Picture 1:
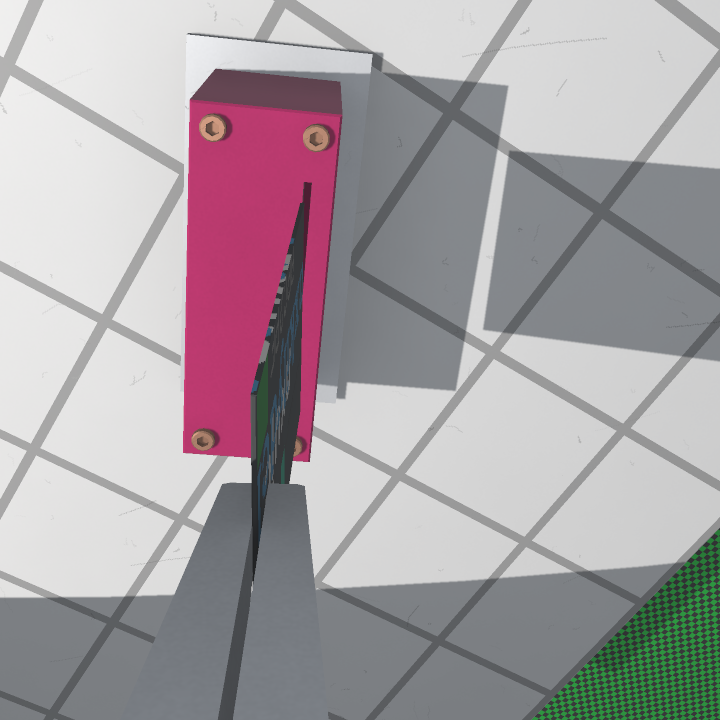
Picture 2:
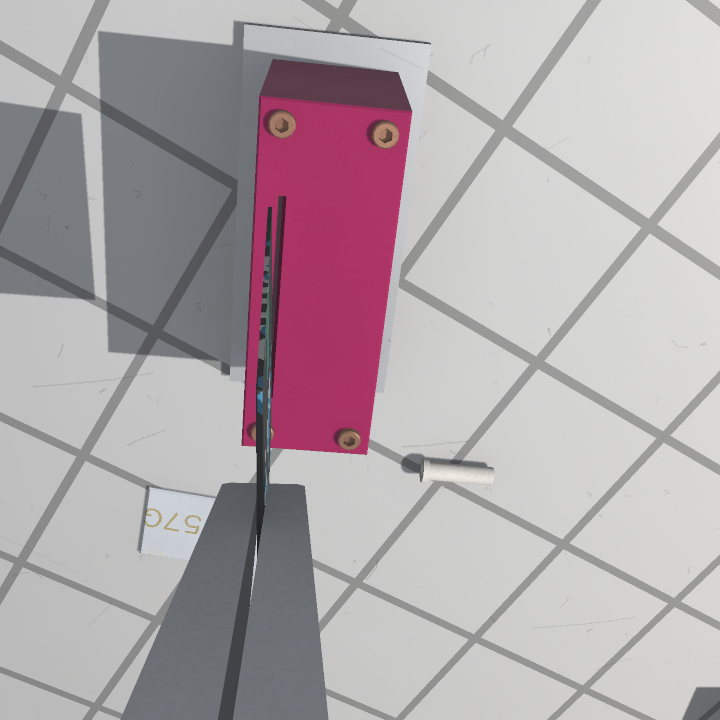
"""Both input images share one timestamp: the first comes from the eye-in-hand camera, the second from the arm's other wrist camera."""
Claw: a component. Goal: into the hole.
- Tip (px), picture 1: (300, 313)
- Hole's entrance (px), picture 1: (299, 291)
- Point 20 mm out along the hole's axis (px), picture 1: (296, 324)
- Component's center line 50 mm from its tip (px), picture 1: (279, 424)
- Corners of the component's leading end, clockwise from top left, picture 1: (300, 208), (304, 208), (300, 406), (296, 406)
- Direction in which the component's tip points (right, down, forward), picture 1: [0.02, -0.46, 0.89]
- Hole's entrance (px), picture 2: (275, 302)
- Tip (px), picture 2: (269, 317)
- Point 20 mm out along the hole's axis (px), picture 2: (270, 339)
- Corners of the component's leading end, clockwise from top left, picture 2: (267, 212), (272, 212), (271, 411), (267, 411)
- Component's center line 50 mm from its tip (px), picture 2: (265, 425)
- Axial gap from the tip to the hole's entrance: 10.9 mm
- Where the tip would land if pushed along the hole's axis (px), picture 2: (272, 298)
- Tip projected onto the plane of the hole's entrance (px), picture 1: (301, 295)
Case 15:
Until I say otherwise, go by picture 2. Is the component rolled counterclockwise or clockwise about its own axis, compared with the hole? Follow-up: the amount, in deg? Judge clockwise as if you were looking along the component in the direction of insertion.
Counterclockwise, 3.3 degrees
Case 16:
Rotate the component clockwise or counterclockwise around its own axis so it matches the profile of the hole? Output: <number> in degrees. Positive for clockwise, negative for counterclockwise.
3.3
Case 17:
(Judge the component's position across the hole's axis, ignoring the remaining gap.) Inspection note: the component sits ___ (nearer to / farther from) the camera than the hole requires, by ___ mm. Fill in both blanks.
Nearer to, 1.0 mm
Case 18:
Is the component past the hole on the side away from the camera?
No
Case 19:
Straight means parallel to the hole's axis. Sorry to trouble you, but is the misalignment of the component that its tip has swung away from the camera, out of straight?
Yes
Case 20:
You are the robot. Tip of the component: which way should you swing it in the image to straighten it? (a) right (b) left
a
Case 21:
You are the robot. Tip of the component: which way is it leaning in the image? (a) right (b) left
b
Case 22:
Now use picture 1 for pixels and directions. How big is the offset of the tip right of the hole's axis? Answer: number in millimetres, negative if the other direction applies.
0.7
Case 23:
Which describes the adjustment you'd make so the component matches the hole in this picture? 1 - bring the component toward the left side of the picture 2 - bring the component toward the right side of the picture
1
